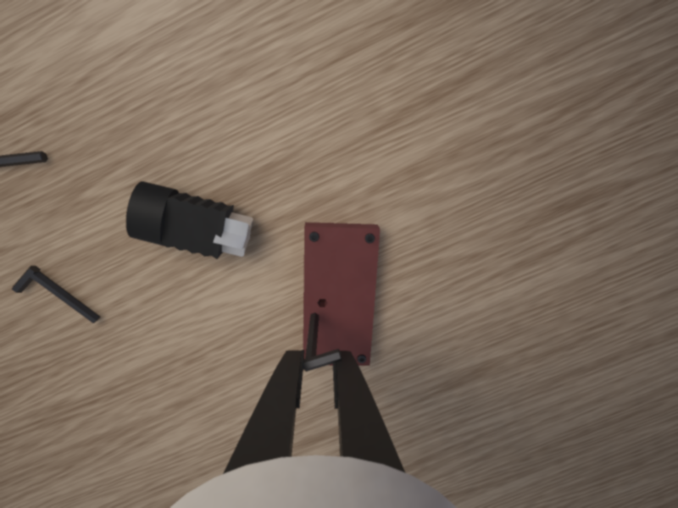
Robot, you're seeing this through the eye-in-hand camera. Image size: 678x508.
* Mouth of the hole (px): (322, 303)
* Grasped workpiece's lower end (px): (314, 316)
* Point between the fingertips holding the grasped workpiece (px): (318, 353)
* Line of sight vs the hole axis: 25°
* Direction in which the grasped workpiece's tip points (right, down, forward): [-0.02, -0.37, 0.93]
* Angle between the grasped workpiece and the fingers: 6°
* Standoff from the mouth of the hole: 5.8 mm
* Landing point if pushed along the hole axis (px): (314, 311)
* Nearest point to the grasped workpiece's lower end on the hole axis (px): (322, 307)
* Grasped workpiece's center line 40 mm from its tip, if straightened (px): (312, 355)

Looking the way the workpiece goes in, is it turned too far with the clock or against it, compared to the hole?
Against it

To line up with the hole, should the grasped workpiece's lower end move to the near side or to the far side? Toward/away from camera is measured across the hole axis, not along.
Near side

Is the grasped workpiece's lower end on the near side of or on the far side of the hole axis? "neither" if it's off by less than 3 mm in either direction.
Far side

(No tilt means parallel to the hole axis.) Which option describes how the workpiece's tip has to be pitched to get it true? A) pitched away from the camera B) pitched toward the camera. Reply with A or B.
A

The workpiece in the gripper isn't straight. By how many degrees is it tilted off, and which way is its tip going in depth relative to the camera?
3°, tip toward the camera

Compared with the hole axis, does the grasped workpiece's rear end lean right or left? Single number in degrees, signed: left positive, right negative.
1
